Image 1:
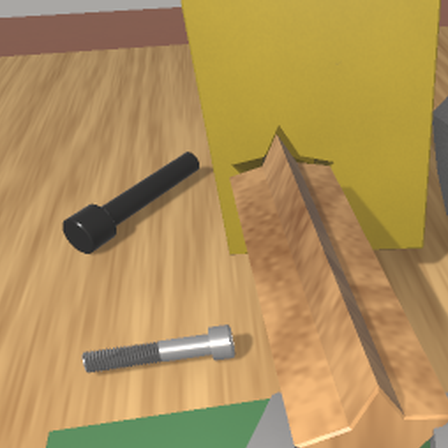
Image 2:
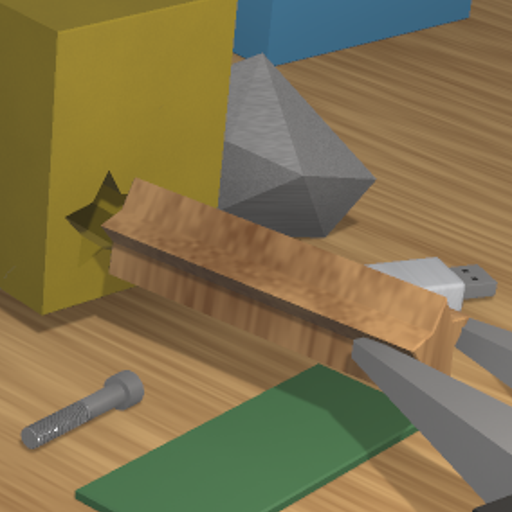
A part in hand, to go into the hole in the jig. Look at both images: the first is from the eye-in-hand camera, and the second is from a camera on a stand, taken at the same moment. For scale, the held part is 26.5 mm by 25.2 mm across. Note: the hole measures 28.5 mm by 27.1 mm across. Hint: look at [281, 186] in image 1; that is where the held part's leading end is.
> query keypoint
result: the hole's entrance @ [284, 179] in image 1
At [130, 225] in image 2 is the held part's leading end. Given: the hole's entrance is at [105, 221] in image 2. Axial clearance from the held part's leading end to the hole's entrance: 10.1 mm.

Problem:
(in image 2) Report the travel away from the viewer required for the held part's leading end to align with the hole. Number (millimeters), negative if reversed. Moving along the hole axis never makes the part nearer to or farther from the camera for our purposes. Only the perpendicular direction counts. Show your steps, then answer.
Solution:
Image 2: tip at [130, 225], hole at [105, 221]
Image 1: tip at [281, 186], hole at [284, 179]
Let g be the gap along the axis, d the offset away from image 2's camera, and s the offset downward in image 2
s ≈ -2.3 mm
In image 2 it looks 6.1 mm out along the axis: 0.72 g + 0.69 d = 6.1
In image 1 it looks -0.6 mm across the axis (right is positive): 0.91 d - 0.42 s = -0.6
Solving: g = 10.1 mm, d = -1.7 mm
Final answer: 1.7

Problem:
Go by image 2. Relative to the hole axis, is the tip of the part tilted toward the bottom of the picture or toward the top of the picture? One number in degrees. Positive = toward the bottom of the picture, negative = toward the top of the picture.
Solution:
7

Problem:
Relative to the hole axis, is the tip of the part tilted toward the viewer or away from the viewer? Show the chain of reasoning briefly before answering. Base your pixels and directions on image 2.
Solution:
Tip at [130, 225]
50 mm back along its center line: [285, 287]
If it were straight, that would be at [257, 299]
The difference has a component of 21.2 px away from the viewer
At about 2.53 px/mm, that's 21.2 / 2.53 = 8.4 mm
Its rear end leans asin(8.4 / 50) = 10° that way, so its tip points toward the viewer
Final answer: toward
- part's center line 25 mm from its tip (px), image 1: [298, 233]
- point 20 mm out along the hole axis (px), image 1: [281, 215]
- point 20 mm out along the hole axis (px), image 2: [153, 249]
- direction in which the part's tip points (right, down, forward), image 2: [-0.76, -0.36, 0.54]
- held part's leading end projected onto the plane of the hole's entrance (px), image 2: [106, 211]
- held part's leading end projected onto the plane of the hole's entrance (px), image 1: [283, 169]
